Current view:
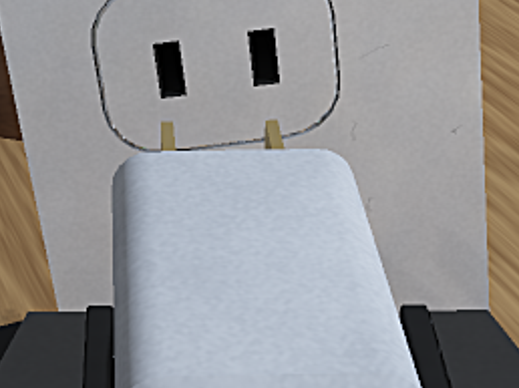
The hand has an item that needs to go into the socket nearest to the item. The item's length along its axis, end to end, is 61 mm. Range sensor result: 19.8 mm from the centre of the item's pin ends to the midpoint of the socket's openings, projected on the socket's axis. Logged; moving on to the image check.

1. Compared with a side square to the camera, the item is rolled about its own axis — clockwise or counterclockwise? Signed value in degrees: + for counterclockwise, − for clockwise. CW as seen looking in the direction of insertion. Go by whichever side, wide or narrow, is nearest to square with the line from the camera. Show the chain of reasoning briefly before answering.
Across its leading end, its midline runs from (160, 143) to (276, 141)
Square to the camera, that would run from (161, 151) to (275, 133)
So it's rolled about 9° clockwise
Answer: -9
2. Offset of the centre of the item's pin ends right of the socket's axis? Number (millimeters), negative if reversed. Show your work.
Leading end at (218, 142), socket at (216, 63)
Gap along the axis ≈ 19.8 mm
Pushed straight in, it lands at (209, 69)
Its miss has a component of 7.6 px left
Scale that way ≈ 7.46 px/mm
Offset = 7.6 / 7.46 = 1.0 mm
Answer: -1.0
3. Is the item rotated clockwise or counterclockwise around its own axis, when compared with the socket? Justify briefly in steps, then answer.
Across its leading end, its midline runs from (160, 143) to (276, 141)
Matched to the socket, that would run from (161, 150) to (276, 134)
So it's rolled about 8° clockwise
Answer: Clockwise
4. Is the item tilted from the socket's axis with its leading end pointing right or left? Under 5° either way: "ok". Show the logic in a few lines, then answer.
Leading end at (218, 142)
30 mm back along its center line: (239, 276)
If it were straight, that would be at (235, 285)
The difference has a component of 5.1 px right
At about 9.61 px/mm, that's 5.1 / 9.61 = 0.5 mm
Its back end leans asin(0.5 / 30) = 1° that way, so its leading end points left
Answer: ok
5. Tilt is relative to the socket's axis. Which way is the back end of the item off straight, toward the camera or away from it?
Toward the camera, by 2°.
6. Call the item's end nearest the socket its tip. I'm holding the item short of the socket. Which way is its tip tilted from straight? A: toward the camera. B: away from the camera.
B
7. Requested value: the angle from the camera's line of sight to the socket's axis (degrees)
27
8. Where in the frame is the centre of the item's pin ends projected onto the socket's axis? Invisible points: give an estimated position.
(226, 136)
